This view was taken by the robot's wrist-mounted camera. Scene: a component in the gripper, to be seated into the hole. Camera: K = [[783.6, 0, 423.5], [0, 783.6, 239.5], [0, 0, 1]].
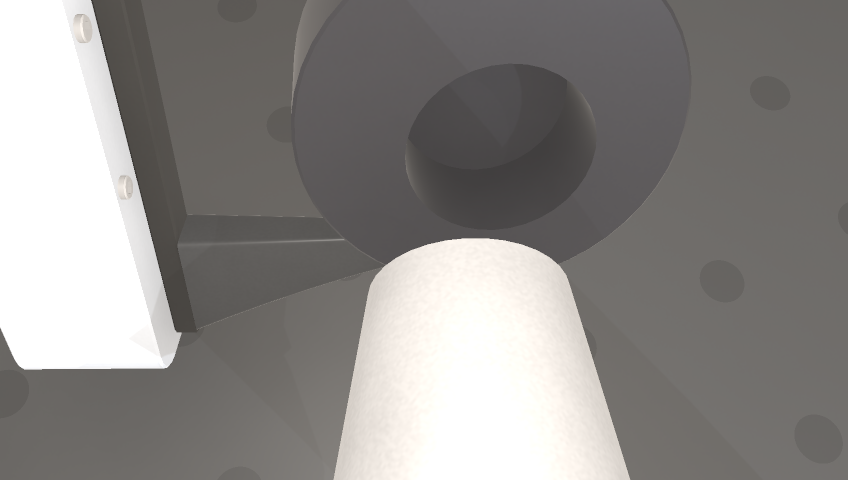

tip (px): (468, 299)
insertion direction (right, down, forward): [-0.11, -0.62, 0.78]
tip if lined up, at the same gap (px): (533, 246)
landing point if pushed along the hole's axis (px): (446, 202)
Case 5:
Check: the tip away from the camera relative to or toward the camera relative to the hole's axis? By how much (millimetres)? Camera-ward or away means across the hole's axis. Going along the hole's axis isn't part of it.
away, 8 mm
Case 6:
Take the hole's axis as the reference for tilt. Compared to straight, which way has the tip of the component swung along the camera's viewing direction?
Toward the camera
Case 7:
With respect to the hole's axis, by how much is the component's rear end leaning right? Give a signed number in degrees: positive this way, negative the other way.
-9
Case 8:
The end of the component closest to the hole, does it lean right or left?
It leans right.
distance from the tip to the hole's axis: 15 mm
